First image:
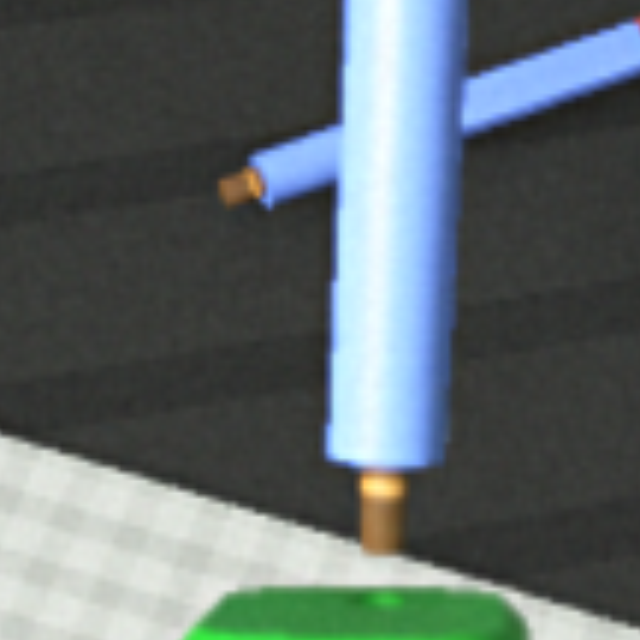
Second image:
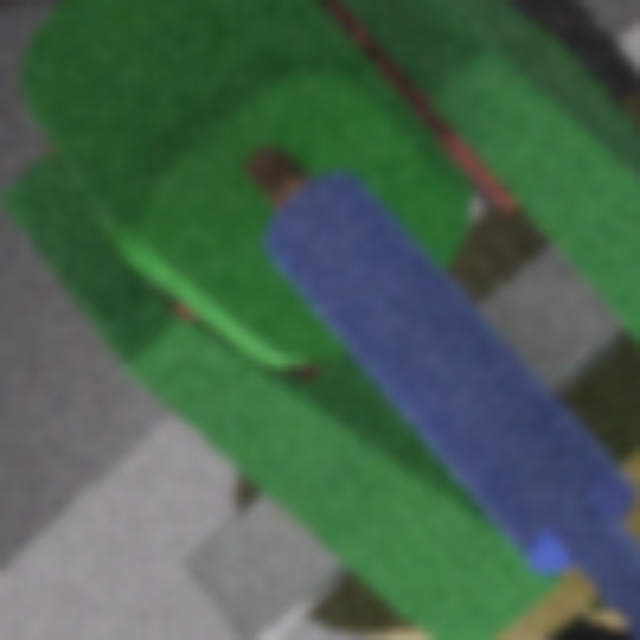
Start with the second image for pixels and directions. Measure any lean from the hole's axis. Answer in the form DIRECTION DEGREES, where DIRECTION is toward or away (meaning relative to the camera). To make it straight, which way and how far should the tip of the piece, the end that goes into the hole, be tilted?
away 4
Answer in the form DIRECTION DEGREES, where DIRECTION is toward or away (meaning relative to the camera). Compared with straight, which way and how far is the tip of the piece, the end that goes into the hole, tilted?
toward 4
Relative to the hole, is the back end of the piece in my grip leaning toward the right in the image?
Yes
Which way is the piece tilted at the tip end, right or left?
Left
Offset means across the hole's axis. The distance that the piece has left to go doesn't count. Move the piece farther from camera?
Yes
